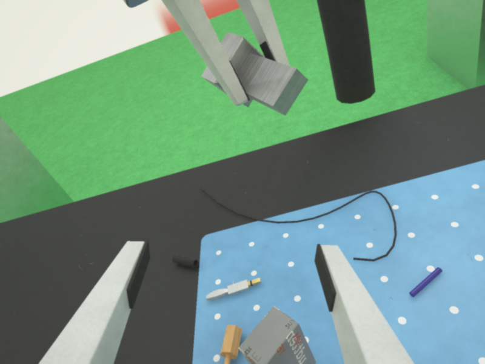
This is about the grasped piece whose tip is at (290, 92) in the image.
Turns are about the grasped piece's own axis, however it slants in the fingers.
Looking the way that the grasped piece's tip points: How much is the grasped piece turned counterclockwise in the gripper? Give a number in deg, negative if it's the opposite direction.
-32
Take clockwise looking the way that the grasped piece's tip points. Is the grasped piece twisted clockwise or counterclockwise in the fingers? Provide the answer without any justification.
clockwise
